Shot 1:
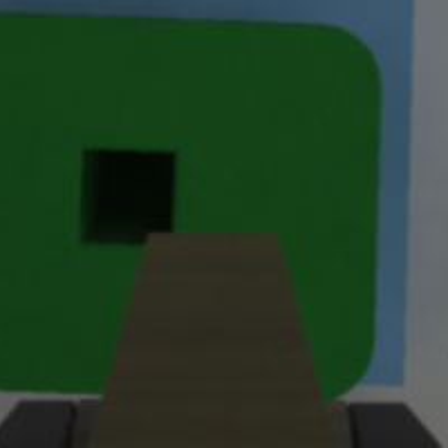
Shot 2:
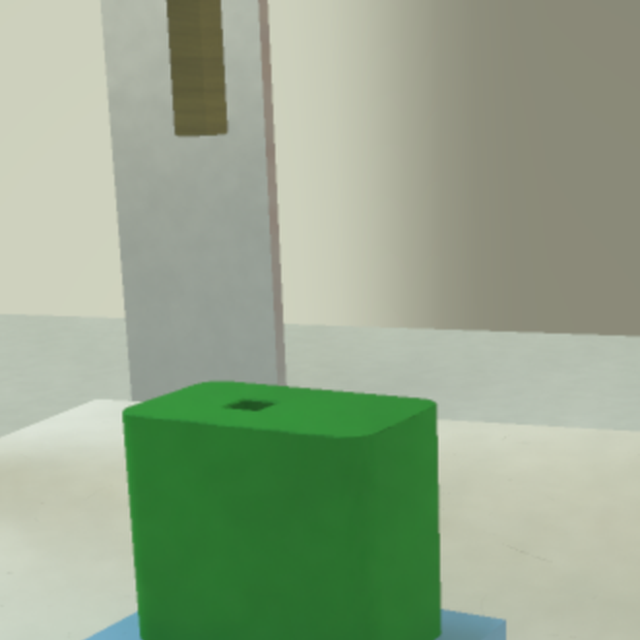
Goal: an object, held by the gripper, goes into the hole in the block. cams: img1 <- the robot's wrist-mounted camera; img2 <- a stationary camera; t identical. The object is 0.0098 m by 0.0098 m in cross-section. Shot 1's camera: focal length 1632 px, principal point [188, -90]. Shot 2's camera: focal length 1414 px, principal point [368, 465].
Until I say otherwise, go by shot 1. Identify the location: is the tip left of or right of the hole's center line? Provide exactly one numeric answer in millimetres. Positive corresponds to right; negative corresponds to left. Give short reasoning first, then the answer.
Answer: Tip at [212, 297], hole at [126, 197]
Gap along the axis ≈ 69.7 mm
Pushed straight in, it lands at [212, 197]
Its miss has a component of 86.2 px right
Scale that way ≈ 8.39 px/mm
Offset = 86.2 / 8.39 = 10.3 mm
Answer: +10.3

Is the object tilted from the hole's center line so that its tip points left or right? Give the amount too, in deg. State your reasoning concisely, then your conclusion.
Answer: Tip at [212, 297]
30 mm back along its center line: [212, 388]
If it were straight, that would be at [212, 384]
The difference has a component of 0.2 px left
At about 17.21 px/mm, that's 0.2 / 17.21 = 0.0 mm
Its back end leans asin(0.0 / 30) = 0° that way
Answer: 0 deg

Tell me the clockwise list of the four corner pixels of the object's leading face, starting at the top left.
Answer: [155, 238], [270, 239], [270, 355], [155, 355]

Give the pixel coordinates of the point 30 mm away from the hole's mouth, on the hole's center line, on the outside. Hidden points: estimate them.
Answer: [110, 230]

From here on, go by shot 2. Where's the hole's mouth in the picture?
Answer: [250, 404]

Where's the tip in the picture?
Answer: [201, 135]

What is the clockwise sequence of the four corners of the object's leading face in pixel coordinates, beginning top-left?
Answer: [177, 136], [196, 135], [225, 134], [206, 136]

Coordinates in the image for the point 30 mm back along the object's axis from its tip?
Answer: [194, 12]

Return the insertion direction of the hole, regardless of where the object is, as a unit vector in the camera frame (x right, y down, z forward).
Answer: [0.03, 0.96, 0.27]

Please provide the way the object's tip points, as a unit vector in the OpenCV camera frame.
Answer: [0.03, 0.97, 0.26]

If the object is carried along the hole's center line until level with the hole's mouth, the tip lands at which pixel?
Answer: [218, 401]

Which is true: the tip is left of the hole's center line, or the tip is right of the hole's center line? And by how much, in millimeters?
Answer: Left, 8.7 mm
